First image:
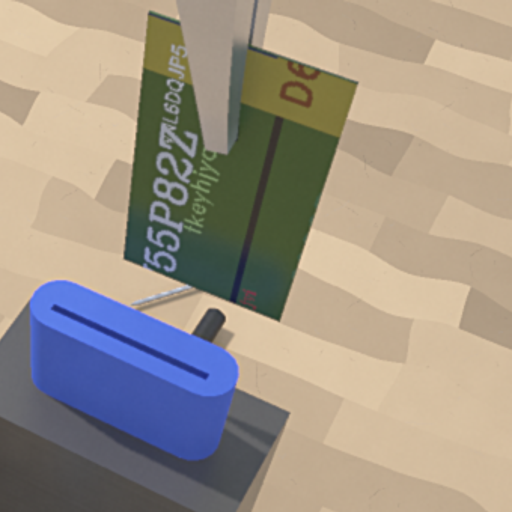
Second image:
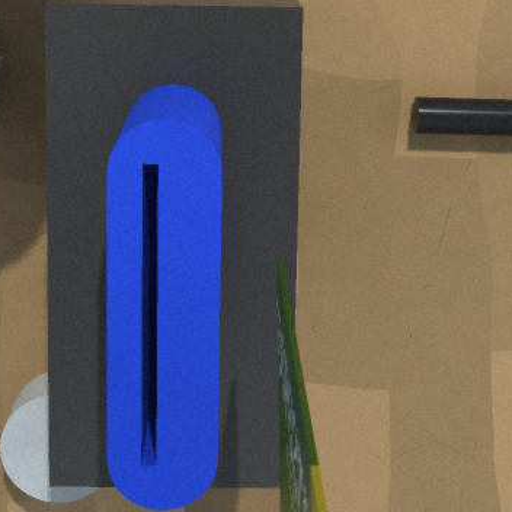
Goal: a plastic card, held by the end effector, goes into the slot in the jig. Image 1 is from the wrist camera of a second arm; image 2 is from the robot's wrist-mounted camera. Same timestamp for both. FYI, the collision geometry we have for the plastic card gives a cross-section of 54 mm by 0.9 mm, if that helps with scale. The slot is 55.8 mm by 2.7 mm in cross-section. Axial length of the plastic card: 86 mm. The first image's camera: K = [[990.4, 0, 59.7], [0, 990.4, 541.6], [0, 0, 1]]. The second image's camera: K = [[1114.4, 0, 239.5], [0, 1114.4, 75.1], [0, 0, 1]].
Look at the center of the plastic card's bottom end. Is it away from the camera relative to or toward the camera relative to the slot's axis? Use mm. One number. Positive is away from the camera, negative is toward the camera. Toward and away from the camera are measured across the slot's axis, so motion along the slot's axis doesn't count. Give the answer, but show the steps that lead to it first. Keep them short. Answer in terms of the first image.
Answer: The first image: tip at (200, 289), slot at (128, 341)
The second image: tip at (281, 409), slot at (149, 318)
Let g be the gap along the axis, d the offset away from the first image's camera, and s the offset to the right in the first image
s ≈ 19.7 mm
In the first image it looks 18.3 mm out along the axis: 0.62 g + 0.78 d - 0.04 s = 18.3
In the second image it looks 11.5 mm out along the axis: 0.36 g - 0.44 d + 0.82 s = 11.5
Solving: g = 8.6 mm, d = 17.6 mm
So: 17.6
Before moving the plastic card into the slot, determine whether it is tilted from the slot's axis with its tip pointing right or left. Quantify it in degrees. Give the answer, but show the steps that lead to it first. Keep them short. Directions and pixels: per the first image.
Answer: Tip at (200, 289)
50 mm back along its center line: (226, 164)
If it were straight, that would be at (226, 164)
The difference has a component of 0.1 px left
At about 3.71 px/mm, that's 0.1 / 3.71 = 0.0 mm
Its tail end leans asin(0.0 / 50) = 0° that way
So: 0 degrees
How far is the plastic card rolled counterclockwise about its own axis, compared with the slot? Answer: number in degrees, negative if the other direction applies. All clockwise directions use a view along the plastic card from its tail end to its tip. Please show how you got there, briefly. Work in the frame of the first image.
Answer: Across its tip, its midline runs from (127, 260) to (275, 319)
Matched to the slot, that would run from (128, 258) to (274, 321)
So it's rolled about 2° counterclockwise
So: 2
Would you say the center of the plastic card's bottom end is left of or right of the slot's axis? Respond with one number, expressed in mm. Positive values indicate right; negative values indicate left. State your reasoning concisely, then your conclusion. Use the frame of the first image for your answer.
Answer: Tip at (200, 289), slot at (128, 341)
Gap along the axis ≈ 8.5 mm
Pushed straight in, it lands at (196, 307)
Its miss has a component of 61.7 px right
Scale that way ≈ 3.13 px/mm
Offset = 61.7 / 3.13 = 19.7 mm
So: 19.7
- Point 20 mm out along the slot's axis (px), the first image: (133, 299)
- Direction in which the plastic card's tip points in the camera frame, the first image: [-0.01, 0.45, 0.89]
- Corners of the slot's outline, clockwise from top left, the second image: (142, 163), (158, 164), (156, 466), (141, 466)
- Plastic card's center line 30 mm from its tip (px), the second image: (292, 501)
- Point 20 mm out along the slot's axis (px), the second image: (141, 364)
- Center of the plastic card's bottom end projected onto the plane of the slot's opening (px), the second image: (278, 388)
